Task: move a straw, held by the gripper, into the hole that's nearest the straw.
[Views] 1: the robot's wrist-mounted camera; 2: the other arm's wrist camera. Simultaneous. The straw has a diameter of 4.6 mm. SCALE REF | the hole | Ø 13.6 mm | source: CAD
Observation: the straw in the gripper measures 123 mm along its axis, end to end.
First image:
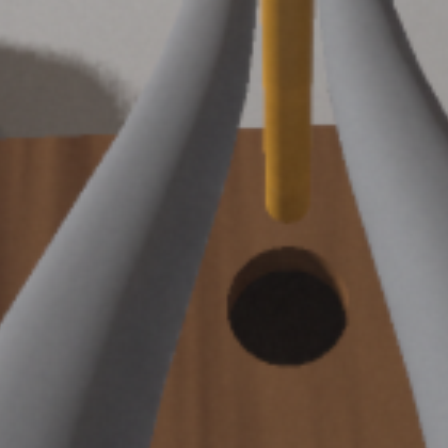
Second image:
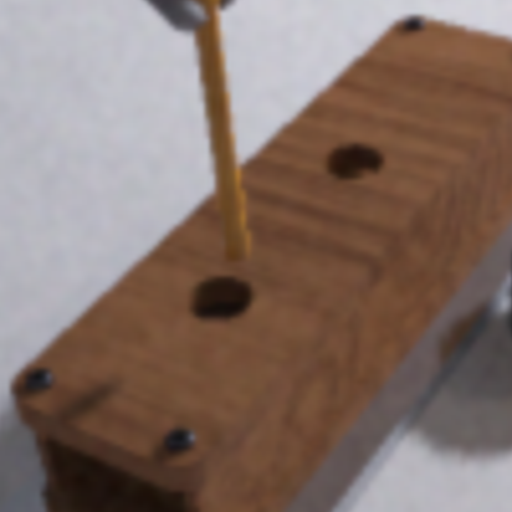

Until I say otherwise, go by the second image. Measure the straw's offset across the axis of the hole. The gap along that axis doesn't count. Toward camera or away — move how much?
4.1 mm away from the camera.
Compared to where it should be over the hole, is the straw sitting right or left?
right
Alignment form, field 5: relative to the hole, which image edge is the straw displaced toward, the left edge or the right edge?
Right edge
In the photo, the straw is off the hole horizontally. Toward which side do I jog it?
The left side
